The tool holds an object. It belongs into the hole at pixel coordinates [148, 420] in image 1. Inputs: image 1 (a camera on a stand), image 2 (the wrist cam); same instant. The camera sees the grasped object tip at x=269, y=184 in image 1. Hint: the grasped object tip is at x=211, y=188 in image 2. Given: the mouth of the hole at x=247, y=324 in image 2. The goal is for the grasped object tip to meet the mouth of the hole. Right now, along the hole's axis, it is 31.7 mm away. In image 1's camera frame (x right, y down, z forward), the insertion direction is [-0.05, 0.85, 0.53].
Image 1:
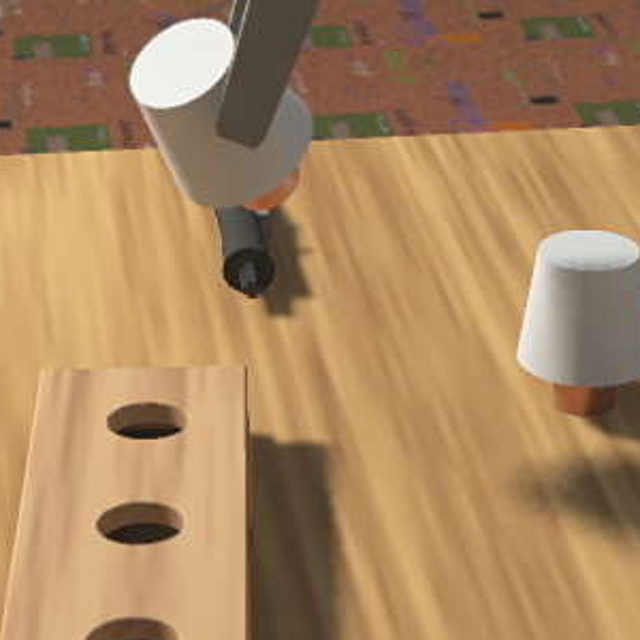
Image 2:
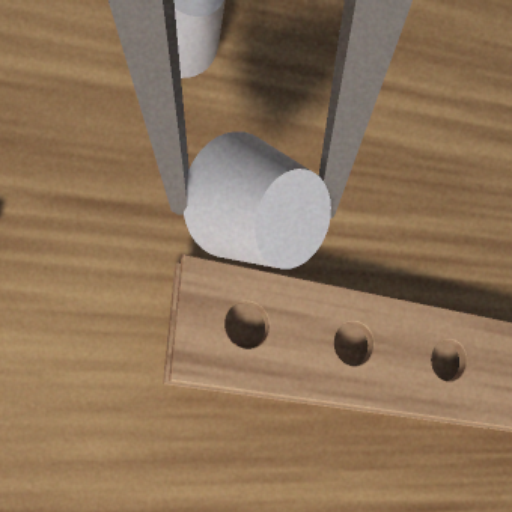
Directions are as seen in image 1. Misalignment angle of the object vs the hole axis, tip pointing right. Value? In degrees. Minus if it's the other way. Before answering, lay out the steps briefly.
Tip at x=269, y=184
20 mm back along its center line: x=210, y=102
If it were straight, that would be at x=264, y=64
The difference has a component of 56.6 px left
At about 6.51 px/mm, that's 56.6 / 6.51 = 8.7 mm
Its tail end leans asin(8.7 / 20) = 26° that way, so its tip points right
Answer: 26
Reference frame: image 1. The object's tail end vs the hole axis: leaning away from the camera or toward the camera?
Toward
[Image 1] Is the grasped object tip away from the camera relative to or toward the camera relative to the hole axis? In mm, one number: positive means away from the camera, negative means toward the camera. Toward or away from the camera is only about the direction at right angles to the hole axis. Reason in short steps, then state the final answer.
Image 1: tip at x=269, y=184, hole at x=148, y=420
Image 2: tip at x=211, y=188, hole at x=247, y=324
Let g be the gap along the axis, d the offset away from image 1's camera, and s the offset to the right in image 1
s ≈ 21.3 mm
In image 1 it looks 36.9 mm out along the axis: 0.89 g + 0.46 d - 0.01 s = 36.9
In image 2 it looks 6.6 mm out along the axis: 0.34 g - 0.78 d + 0.53 s = 6.6
Solving: g = 31.5 mm, d = 19.7 mm
Answer: 19.7
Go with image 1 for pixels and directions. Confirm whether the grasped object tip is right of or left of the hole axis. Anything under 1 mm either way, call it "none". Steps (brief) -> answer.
Tip at x=269, y=184, hole at x=148, y=420
Gap along the axis ≈ 31.7 mm
Pushed straight in, it lands at x=277, y=360
Its miss has a component of 131.9 px right
Scale that way ≈ 6.19 px/mm
Offset = 131.9 / 6.19 = 21.3 mm
Answer: Right
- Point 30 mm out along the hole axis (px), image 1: x=135, y=246
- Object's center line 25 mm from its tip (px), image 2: x=280, y=215
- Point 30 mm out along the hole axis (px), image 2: x=287, y=303
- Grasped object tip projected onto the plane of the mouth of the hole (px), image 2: x=181, y=233
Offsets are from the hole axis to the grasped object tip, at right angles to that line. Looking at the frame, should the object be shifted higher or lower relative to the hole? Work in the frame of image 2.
Lower
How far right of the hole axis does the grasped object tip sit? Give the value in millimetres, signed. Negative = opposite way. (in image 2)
-18.1
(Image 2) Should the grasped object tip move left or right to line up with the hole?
Right
